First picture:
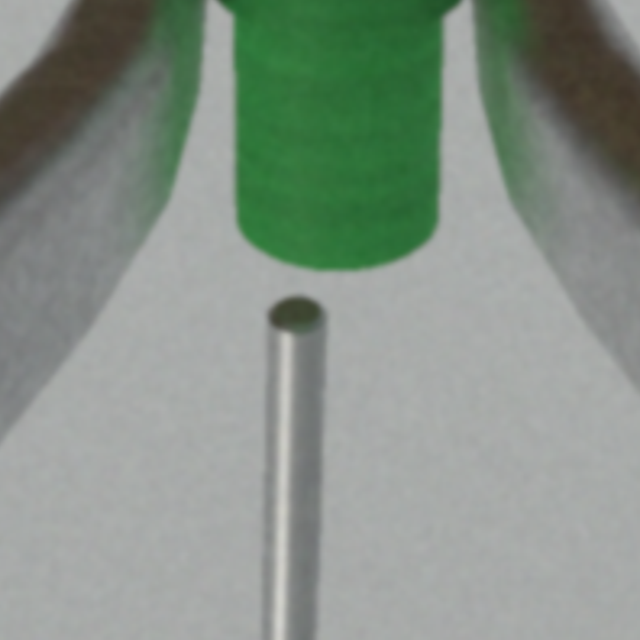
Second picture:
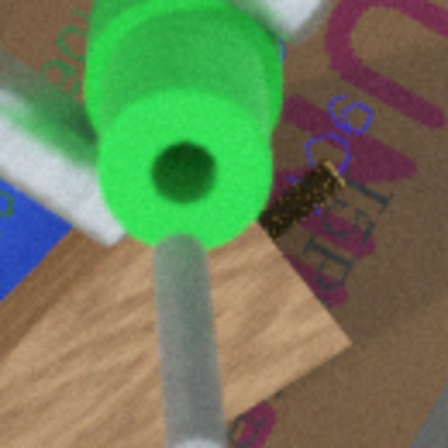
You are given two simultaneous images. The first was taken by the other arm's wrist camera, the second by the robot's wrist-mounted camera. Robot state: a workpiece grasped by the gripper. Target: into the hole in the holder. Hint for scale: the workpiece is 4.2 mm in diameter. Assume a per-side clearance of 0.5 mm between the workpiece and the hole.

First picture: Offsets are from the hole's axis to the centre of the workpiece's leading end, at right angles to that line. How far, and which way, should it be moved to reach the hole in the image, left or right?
2.7 mm right
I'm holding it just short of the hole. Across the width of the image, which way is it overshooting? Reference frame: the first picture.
To the left.
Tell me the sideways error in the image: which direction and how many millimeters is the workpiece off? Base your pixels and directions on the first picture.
Left, 2.7 mm
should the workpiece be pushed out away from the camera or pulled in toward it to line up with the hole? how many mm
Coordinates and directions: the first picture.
pulled in toward the camera, 1.6 mm
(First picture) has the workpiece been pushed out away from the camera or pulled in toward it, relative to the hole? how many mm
pushed out away from the camera, 1.6 mm
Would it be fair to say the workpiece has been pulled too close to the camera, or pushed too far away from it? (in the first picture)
pushed
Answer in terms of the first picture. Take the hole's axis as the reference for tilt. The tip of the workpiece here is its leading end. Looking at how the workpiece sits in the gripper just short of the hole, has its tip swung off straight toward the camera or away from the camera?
Its tip has swung 4° toward the camera.
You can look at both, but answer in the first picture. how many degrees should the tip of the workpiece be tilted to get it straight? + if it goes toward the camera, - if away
-4°
